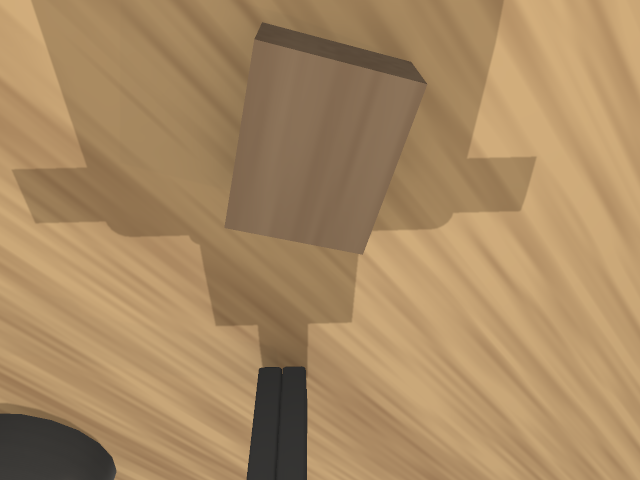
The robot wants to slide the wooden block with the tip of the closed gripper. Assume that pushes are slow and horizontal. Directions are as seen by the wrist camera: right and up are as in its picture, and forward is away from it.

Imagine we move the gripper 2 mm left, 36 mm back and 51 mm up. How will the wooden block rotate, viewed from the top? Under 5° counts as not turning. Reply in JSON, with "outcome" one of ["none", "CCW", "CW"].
{"outcome": "CW"}
